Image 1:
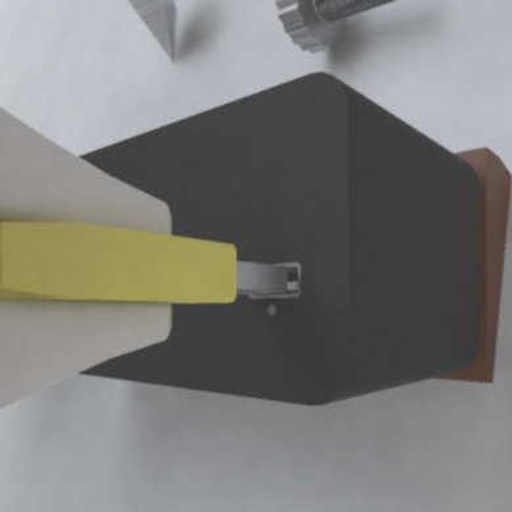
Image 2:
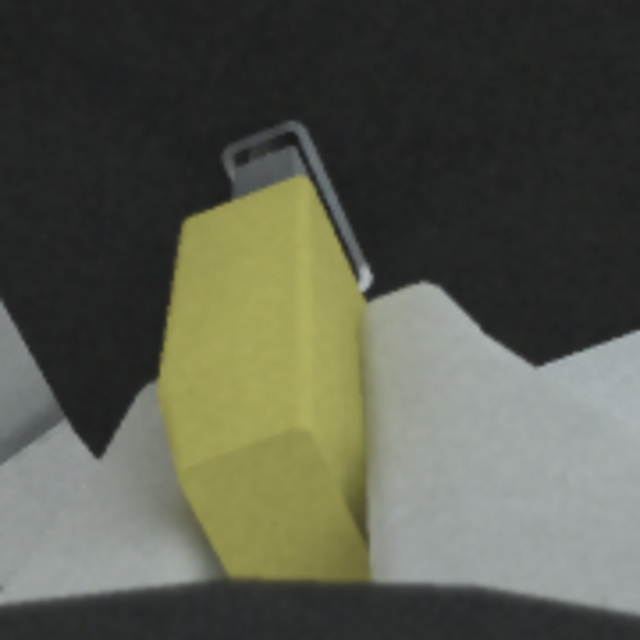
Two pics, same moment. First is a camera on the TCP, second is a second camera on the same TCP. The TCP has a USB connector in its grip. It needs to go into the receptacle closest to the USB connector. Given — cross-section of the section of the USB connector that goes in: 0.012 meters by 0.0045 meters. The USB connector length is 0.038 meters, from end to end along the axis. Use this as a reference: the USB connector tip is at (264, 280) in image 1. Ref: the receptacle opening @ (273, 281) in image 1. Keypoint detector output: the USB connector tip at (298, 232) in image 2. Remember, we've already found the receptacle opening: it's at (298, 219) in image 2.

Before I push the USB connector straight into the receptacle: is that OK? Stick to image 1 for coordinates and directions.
Yes. It's lined up and straight, so guide it straight in.

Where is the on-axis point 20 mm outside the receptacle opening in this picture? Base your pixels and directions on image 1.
(164, 273)

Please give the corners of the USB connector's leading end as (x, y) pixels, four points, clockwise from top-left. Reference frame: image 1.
(241, 269), (288, 265), (288, 292), (241, 294)

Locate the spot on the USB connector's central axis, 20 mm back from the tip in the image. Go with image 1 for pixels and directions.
(149, 271)

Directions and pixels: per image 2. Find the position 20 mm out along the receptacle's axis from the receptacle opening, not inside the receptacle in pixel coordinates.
(297, 358)

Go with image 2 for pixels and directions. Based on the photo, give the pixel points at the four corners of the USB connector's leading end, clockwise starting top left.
(231, 168), (294, 143), (363, 294), (302, 317)

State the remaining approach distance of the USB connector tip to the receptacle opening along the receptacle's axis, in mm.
2.1 mm

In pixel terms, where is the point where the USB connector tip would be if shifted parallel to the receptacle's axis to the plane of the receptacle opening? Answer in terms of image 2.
(298, 219)

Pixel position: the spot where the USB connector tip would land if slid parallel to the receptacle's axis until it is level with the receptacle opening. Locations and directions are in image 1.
(273, 281)

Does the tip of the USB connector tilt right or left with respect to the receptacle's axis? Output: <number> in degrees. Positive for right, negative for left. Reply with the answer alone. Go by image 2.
0
